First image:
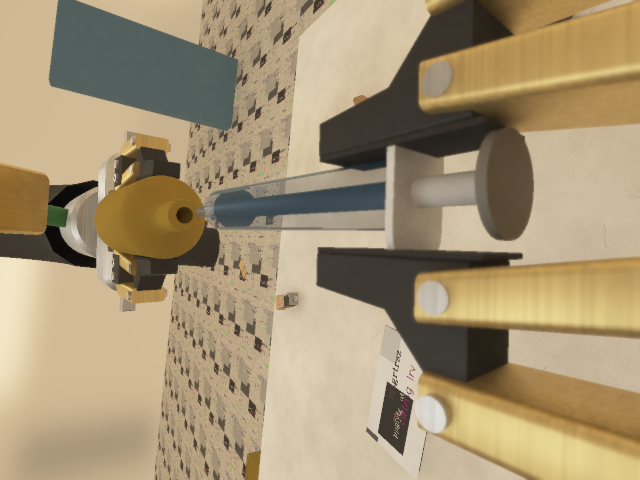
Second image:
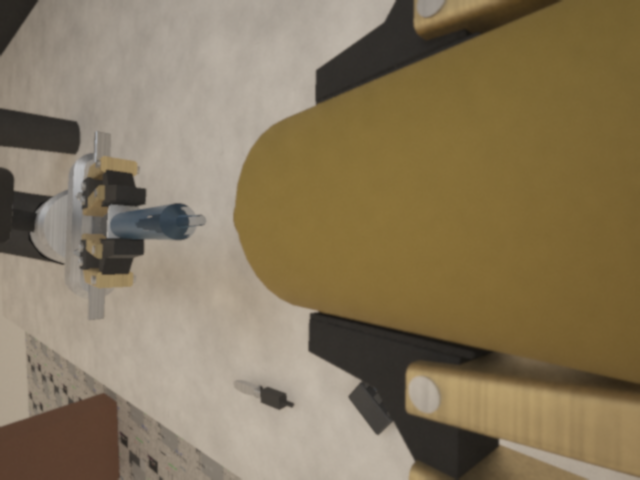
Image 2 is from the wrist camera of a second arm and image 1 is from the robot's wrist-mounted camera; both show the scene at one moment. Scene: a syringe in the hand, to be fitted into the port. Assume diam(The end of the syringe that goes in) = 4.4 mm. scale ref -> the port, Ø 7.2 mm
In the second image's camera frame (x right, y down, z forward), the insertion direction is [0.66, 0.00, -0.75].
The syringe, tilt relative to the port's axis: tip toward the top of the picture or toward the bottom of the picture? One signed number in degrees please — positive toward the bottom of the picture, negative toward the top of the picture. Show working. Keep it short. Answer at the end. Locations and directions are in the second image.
Tip at [200, 220]
50 mm back along its center line: [150, 223]
If it were straight, that would be at [150, 224]
The difference has a component of 1.3 px toward the top of the picture
At about 2.43 px/mm, that's 1.3 / 2.43 = 0.5 mm
Its rear end leans asin(0.5 / 50) = 1° that way, so its tip points toward the bottom of the picture
=> 1
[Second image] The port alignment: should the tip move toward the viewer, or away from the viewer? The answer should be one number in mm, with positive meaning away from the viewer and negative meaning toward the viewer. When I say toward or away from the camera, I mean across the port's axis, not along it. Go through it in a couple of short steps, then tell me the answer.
The second image: tip at [200, 220], port at [256, 217]
The first image: tip at [200, 212], port at [184, 215]
Let g be the gap along the axis, d the offset away from the second image's camera, and s the offset downward in the second image
s ≈ -0.7 mm
In the second image it looks 16.9 mm out along the axis: 0.52 g - 0.85 d - 0.01 s = 16.9
In the first image it looks 5.6 mm out along the axis: 0.35 g + 0.89 d + 0.3 s = 5.6
Solving: g = 26.3 mm, d = -3.8 mm
=> 3.8
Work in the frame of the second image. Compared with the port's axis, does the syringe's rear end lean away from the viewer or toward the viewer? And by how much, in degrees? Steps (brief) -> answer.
Tip at [200, 220]
50 mm back along its center line: [150, 223]
If it were straight, that would be at [150, 224]
The difference has a component of 0.4 px away from the viewer
At about 2.55 px/mm, that's 0.4 / 2.55 = 0.2 mm
Its rear end leans asin(0.2 / 50) = 0° that way
=> 0 degrees
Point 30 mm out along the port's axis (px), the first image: [214, 211]
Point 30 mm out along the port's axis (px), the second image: [207, 221]
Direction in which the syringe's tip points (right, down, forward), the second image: [0.66, 0.01, -0.75]
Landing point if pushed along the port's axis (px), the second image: [243, 216]
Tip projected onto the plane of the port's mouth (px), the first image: [175, 214]
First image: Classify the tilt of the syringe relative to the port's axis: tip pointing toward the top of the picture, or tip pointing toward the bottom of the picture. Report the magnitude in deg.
Up, 1 degree
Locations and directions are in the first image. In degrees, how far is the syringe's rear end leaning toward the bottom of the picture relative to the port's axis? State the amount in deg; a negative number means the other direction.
1
